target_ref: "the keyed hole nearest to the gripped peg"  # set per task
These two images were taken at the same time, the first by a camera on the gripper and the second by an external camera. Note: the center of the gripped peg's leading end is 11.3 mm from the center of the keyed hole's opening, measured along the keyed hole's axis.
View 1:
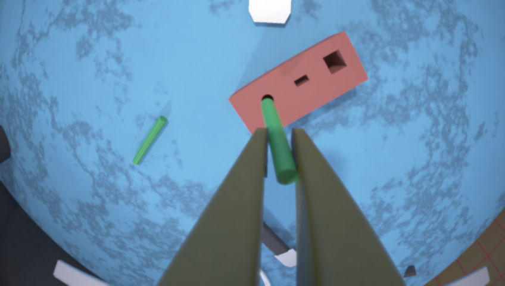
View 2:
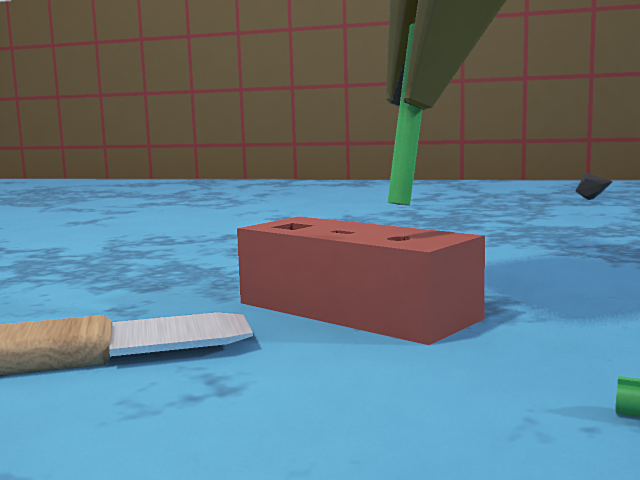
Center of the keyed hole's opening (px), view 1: [267, 100]
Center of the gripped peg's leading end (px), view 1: [267, 104]
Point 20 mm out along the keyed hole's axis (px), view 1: [267, 108]
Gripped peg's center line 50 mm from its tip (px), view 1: [283, 163]
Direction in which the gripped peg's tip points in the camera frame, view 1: [-0.06, -0.57, 0.82]
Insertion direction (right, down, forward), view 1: [0.08, -0.39, 0.92]
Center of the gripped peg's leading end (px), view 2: [398, 203]
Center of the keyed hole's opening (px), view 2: [398, 238]
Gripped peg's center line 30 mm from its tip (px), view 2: [410, 110]
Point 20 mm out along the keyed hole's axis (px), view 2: [398, 176]
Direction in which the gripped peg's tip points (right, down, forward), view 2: [-0.13, 0.99, -0.01]
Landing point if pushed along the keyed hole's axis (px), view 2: [399, 238]
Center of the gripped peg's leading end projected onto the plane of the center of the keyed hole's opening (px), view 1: [267, 100]

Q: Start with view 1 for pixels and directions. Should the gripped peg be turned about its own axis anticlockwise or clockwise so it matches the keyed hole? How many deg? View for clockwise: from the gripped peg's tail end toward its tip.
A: Clockwise, 30.6 degrees

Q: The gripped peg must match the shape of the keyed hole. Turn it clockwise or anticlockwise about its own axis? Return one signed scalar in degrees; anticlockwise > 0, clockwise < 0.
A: -30.6

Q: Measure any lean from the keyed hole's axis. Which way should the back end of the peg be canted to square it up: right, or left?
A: It should be canted left.

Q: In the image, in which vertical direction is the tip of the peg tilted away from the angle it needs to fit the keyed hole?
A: Up
